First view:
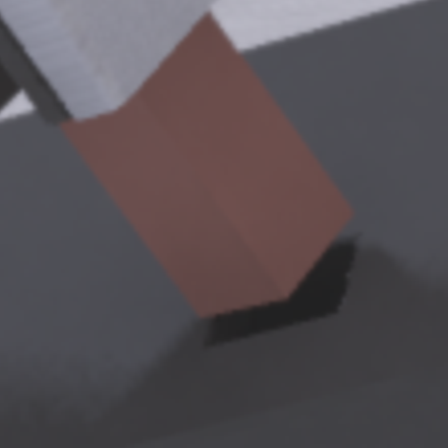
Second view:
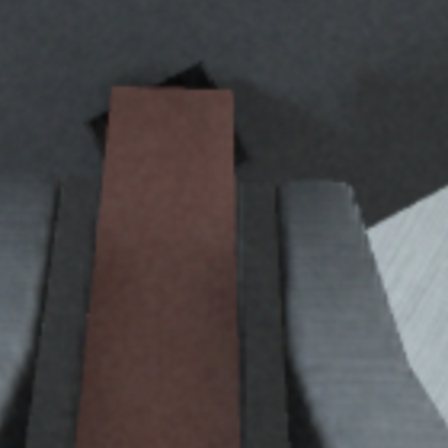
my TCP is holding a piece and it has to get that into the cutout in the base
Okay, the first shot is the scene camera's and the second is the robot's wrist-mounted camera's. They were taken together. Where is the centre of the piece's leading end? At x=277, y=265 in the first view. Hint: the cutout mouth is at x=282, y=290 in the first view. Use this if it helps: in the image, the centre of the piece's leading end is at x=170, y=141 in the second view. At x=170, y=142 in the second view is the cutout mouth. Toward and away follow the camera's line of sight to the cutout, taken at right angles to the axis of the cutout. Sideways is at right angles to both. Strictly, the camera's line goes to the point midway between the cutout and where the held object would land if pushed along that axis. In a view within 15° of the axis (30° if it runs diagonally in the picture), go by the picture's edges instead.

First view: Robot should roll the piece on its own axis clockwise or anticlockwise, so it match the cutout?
anticlockwise
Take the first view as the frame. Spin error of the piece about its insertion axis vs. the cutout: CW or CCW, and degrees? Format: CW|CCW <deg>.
CW 26.6
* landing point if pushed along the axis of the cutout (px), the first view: x=285, y=282
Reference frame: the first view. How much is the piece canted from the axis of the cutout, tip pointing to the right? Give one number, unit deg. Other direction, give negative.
11.3
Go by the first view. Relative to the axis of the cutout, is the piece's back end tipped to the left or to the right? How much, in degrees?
left, 11.3 degrees
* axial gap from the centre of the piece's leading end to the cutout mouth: 1 mm
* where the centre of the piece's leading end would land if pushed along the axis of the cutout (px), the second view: x=166, y=132
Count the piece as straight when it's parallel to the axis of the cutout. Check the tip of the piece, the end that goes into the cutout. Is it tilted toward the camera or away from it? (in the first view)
Toward the camera
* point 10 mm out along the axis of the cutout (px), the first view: x=227, y=168
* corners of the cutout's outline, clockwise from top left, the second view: x=89, y=123, x=200, y=64, x=250, y=161, x=141, y=219
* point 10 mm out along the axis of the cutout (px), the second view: x=198, y=205
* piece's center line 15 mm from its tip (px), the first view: x=153, y=95
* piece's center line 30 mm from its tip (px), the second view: x=160, y=394
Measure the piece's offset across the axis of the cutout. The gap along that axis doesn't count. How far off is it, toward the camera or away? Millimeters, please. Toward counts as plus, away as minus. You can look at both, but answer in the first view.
-1 mm
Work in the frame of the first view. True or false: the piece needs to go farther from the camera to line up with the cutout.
False
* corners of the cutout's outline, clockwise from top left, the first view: x=229, y=270, x=355, y=236, x=336, y=311, x=206, y=345
